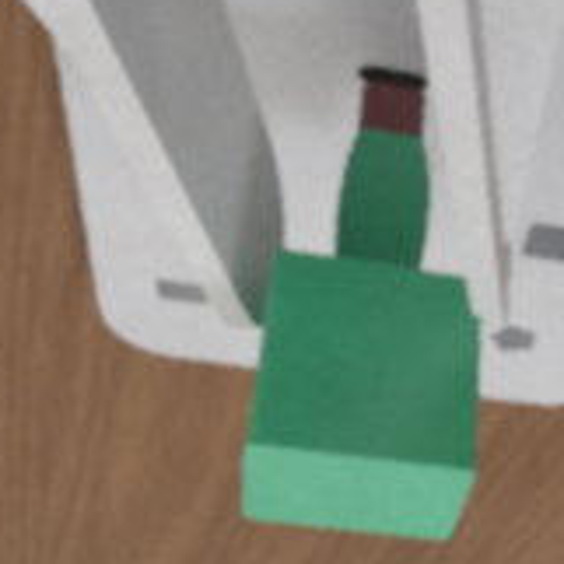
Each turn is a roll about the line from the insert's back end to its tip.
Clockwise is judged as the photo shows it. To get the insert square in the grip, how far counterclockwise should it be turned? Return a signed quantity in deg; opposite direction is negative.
16
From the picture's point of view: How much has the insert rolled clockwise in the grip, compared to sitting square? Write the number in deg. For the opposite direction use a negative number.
16
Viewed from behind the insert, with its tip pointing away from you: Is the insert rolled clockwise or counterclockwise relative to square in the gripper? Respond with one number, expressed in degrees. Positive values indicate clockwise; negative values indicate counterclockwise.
16
